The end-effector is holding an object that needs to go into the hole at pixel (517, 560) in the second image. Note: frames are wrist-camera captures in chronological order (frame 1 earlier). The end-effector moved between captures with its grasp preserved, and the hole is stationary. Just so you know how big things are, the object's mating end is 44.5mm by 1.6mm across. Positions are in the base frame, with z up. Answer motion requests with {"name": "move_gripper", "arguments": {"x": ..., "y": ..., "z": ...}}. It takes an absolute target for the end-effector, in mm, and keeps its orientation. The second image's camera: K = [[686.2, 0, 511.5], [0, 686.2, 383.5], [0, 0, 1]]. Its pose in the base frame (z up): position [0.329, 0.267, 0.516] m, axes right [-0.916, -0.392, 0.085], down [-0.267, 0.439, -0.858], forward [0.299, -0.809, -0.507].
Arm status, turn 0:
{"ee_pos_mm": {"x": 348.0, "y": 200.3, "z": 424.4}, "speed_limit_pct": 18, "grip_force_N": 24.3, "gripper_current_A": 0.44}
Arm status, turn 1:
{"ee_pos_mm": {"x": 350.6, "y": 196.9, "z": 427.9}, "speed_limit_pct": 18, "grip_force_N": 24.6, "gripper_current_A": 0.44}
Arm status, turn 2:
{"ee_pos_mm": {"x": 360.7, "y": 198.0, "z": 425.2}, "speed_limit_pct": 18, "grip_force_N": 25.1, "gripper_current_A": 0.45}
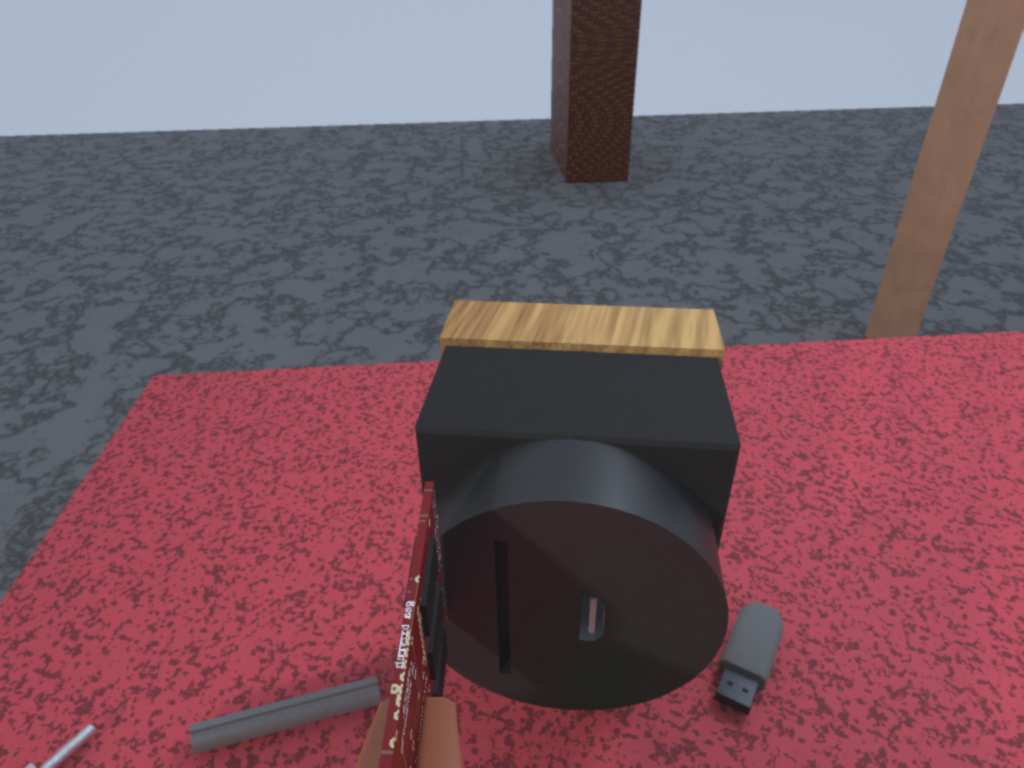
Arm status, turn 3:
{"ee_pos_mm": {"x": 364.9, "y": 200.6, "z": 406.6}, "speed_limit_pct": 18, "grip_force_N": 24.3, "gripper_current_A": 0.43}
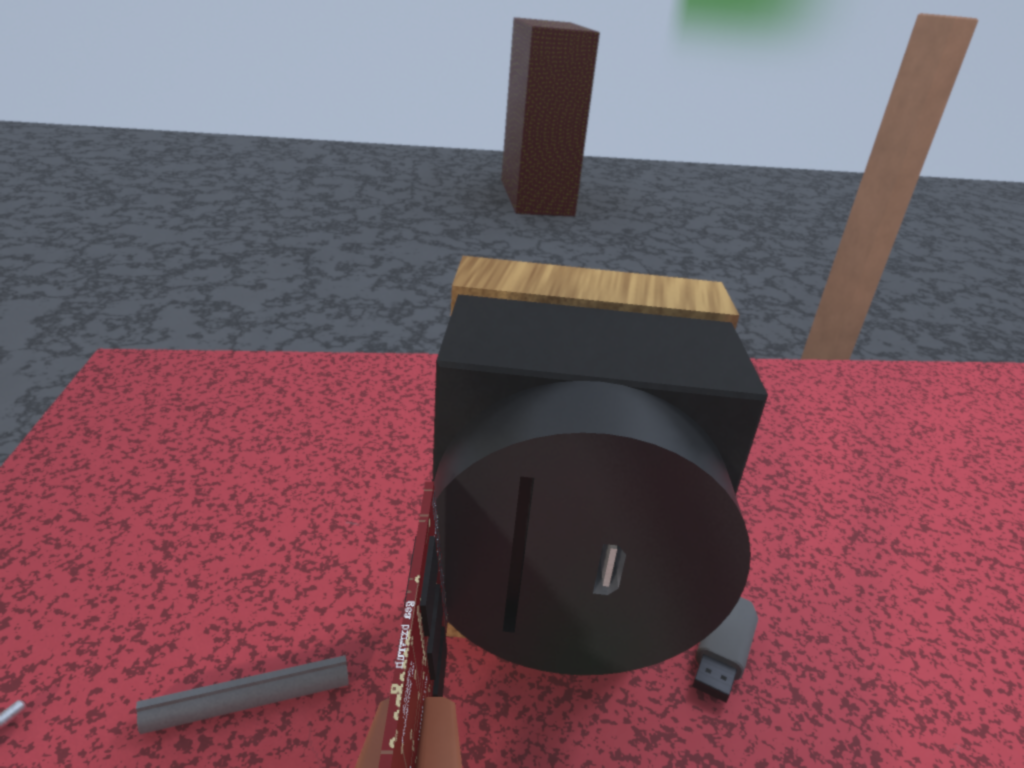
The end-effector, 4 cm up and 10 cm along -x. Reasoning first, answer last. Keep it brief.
Now at {"x": 364.9, "y": 200.6, "z": 406.6}
Move by {"x": -100.0, "y": 0.0, "z": 40.0}
x: 364.9 - 100.0 = 264.9
y: 200.6 + 0.0 = 200.6
z: 406.6 + 40.0 = 446.6
Answer: {"name": "move_gripper", "arguments": {"x": 264.9, "y": 200.6, "z": 446.6}}
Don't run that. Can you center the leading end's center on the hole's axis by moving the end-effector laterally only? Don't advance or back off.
{"name": "move_gripper", "arguments": {"x": 349.2, "y": 195.0, "z": 404.0}}
